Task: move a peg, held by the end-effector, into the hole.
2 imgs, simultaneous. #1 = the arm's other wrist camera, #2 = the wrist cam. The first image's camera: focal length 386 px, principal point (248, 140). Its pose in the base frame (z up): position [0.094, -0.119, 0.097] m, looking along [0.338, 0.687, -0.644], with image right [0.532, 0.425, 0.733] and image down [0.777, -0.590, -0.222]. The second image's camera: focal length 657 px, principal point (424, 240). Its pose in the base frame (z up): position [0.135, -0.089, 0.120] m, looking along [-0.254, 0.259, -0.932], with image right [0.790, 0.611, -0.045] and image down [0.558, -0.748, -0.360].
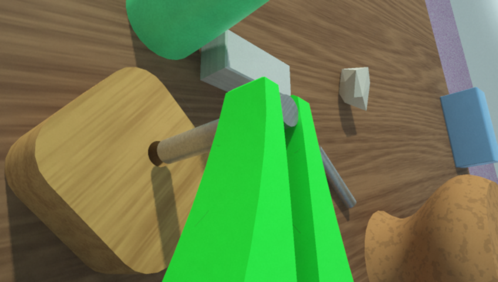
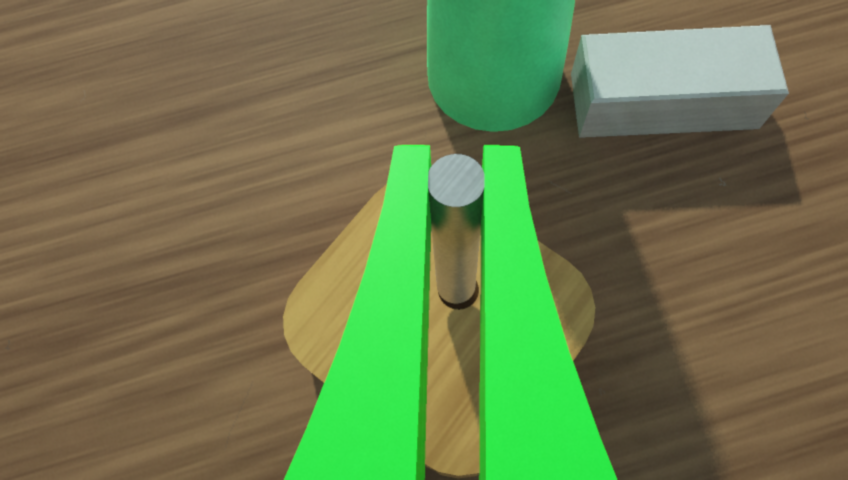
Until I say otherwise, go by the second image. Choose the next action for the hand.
It's lined up and straight, so slide it straight in.
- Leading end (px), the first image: (167, 151)
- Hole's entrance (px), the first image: (159, 153)
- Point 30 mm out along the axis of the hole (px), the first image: (247, 123)
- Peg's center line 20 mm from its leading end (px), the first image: (225, 131)
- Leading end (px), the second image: (456, 284)
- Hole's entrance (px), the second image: (458, 289)
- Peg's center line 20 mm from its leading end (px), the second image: (456, 237)
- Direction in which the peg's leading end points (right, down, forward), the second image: [0.05, 0.36, 0.93]
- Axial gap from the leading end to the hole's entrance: 4.1 mm
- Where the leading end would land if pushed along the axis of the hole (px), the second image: (456, 292)
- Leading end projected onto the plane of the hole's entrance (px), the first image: (157, 154)
